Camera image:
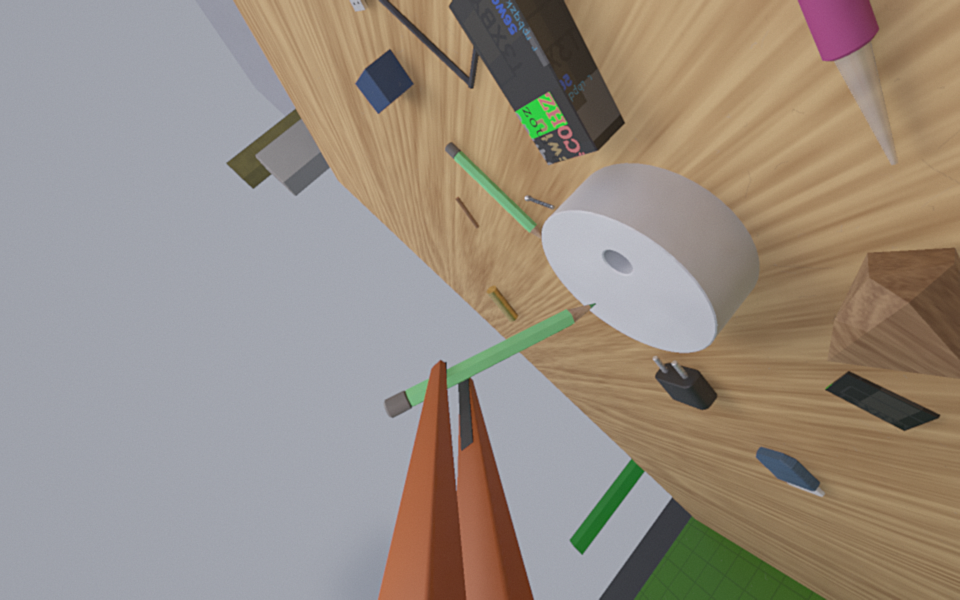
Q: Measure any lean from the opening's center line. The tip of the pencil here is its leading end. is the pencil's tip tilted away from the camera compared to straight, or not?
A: yes

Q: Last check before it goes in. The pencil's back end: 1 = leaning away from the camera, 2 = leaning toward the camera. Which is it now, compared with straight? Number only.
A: 2

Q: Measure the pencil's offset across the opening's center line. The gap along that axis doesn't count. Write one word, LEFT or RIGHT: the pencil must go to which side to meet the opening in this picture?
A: LEFT

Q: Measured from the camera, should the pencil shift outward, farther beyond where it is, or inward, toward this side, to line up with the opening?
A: Inward

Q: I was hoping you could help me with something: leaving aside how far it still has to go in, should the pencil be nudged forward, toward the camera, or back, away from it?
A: forward

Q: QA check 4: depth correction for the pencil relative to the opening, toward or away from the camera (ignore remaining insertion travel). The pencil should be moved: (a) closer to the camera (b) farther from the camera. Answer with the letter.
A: a

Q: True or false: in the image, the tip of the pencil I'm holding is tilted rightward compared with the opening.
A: True

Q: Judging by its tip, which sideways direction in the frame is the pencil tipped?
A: Right

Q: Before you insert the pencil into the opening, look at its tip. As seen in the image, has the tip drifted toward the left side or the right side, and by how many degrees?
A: The right side, 20 degrees
